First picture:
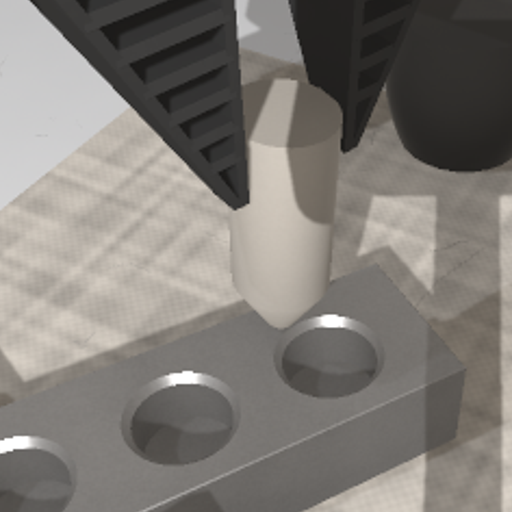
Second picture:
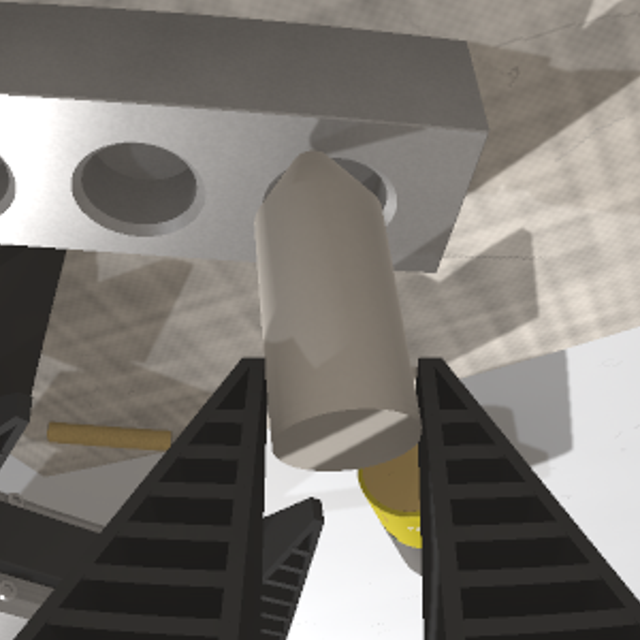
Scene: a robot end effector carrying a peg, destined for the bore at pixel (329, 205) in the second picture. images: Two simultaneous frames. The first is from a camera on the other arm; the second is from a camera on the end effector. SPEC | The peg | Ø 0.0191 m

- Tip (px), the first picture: (280, 317)
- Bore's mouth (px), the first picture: (329, 355)
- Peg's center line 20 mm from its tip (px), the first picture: (281, 242)
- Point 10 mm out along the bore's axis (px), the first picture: (327, 320)
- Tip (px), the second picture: (311, 163)
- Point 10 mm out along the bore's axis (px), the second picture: (332, 251)
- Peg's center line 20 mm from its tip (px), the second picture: (324, 268)
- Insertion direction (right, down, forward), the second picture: [-0.05, -0.73, 0.68]
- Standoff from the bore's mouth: 2.6 mm
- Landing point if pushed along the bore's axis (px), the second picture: (311, 152)
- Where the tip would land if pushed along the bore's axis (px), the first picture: (281, 326)

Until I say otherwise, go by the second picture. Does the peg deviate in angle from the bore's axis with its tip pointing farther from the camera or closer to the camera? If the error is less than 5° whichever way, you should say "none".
none

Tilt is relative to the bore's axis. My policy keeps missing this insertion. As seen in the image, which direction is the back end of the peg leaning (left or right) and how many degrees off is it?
Right, 4 degrees

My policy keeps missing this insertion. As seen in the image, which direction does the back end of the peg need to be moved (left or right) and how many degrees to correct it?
Left, 4 degrees

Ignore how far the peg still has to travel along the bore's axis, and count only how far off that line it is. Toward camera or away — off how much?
12.7 mm toward the camera.

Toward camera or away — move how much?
12.7 mm away from the camera.
